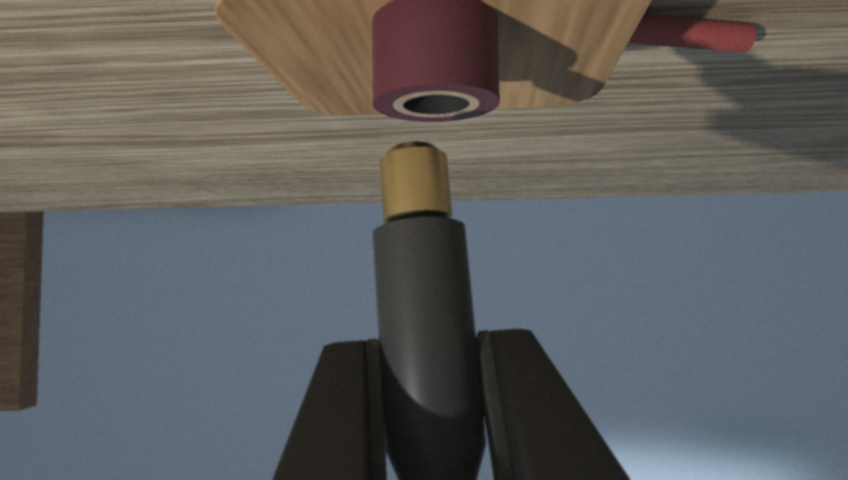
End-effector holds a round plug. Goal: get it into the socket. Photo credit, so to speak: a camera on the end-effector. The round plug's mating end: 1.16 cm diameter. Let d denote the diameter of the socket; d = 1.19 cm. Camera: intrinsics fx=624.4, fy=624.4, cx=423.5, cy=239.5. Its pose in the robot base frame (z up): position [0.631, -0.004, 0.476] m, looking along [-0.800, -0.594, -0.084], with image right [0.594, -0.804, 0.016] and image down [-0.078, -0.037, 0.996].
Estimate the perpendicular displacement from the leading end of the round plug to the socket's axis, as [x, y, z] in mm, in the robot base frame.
[-0.5, -5.7, 0.0]
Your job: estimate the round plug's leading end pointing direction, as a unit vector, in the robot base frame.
[-0.16, -0.04, -0.99]
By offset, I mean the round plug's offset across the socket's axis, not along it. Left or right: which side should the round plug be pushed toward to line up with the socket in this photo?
right
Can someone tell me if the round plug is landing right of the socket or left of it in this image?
It's landing left of it.
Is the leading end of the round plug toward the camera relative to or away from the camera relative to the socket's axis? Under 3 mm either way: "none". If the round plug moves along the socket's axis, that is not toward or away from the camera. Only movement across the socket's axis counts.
Toward
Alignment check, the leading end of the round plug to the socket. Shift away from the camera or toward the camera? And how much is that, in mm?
3.8 mm away
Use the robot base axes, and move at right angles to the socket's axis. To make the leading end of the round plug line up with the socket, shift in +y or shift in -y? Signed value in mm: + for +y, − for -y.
-5.7
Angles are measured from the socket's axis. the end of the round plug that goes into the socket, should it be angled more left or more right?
right
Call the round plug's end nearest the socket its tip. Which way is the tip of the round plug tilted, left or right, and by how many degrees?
Left, 3.6 degrees
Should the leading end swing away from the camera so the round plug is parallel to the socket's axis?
No
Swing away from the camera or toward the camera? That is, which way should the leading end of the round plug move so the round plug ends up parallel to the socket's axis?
Toward
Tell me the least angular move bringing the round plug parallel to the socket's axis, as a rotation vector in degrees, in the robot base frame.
[2, -9, 0]
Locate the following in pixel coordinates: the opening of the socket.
x=436, y=104
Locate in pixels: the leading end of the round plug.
x=412, y=150
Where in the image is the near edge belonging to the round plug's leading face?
x=411, y=141
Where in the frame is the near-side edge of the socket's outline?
x=436, y=94
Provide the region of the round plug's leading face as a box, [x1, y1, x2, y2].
[388, 141, 436, 159]
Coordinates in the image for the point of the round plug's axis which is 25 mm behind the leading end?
x=424, y=296
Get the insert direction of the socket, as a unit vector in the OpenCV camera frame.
[-0.02, -1.00, 0.08]
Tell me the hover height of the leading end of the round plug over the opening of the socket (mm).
9.0
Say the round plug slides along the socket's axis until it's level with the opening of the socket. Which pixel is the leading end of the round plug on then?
x=411, y=98
